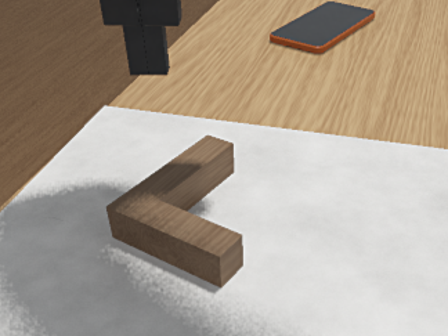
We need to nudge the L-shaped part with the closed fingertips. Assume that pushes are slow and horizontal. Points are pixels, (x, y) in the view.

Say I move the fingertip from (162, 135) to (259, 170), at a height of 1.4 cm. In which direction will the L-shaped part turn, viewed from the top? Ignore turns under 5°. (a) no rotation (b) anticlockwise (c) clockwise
c
